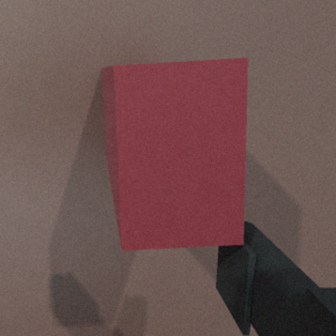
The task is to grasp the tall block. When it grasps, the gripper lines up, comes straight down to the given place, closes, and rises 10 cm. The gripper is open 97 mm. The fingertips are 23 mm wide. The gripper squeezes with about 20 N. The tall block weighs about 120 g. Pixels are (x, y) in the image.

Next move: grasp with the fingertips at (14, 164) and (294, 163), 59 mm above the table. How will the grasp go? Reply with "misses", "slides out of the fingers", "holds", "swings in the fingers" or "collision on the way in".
holds
